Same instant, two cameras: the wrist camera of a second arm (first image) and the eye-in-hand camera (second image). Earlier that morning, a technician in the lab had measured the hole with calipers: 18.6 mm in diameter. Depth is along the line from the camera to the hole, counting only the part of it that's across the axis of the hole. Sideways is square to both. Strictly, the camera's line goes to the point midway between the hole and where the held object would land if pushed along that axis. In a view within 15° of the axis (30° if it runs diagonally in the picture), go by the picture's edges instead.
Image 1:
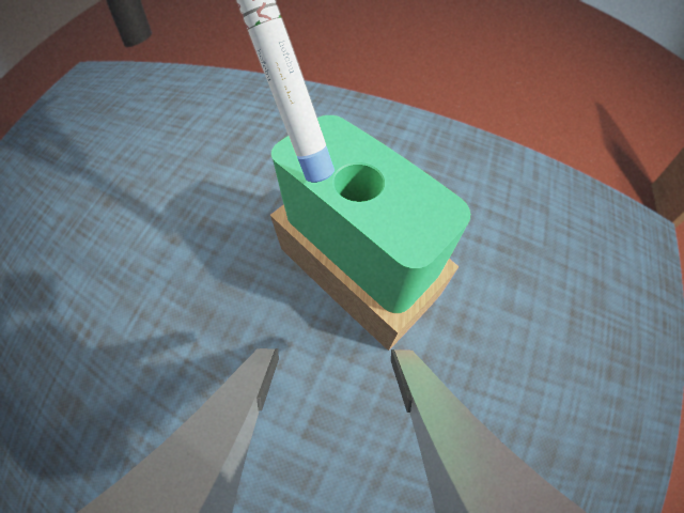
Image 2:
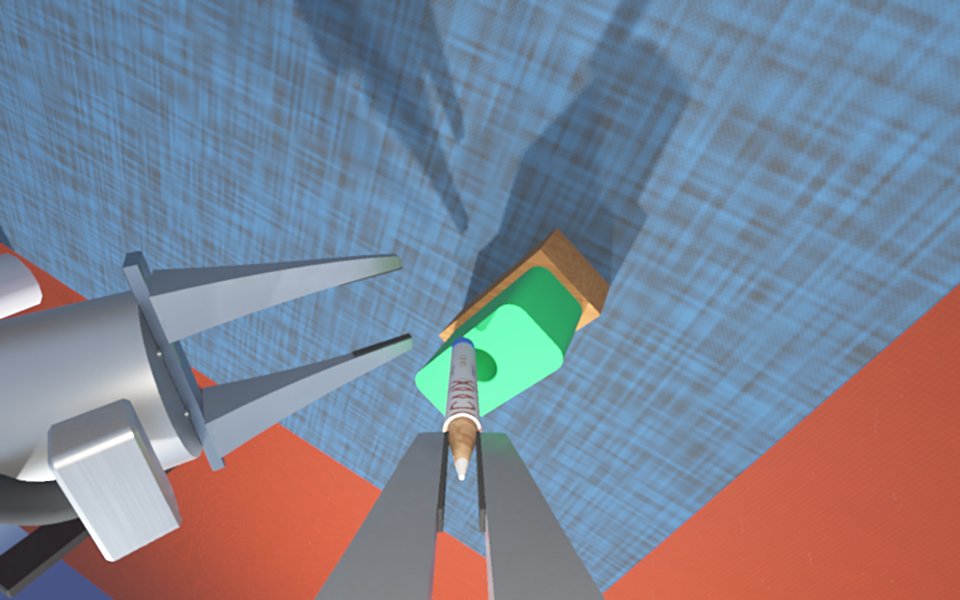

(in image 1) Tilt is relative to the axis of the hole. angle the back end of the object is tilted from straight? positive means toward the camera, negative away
-25°
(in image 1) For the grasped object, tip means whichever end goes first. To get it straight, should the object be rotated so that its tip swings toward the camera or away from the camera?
Away from the camera
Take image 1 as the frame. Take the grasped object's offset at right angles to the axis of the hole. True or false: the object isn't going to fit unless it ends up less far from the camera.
False
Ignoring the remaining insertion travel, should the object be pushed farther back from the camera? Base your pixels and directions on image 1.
Yes.
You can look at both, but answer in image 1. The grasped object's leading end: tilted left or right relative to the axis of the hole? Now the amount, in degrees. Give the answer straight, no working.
16° right
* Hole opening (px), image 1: [358, 181]
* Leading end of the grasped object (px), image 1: [320, 176]
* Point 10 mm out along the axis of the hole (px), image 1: [359, 162]
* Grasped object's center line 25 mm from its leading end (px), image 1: [296, 110]
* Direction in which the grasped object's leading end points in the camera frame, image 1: [0.29, 0.76, 0.58]
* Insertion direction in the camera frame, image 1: [0.01, 0.47, 0.88]
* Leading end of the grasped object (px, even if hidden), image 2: [463, 347]
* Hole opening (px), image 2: [478, 365]
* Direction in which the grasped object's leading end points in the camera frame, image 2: [-0.02, -0.18, 0.98]
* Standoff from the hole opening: 7 mm
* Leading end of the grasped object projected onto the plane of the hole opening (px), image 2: [469, 339]
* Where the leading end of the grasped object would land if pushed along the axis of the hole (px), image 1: [321, 189]
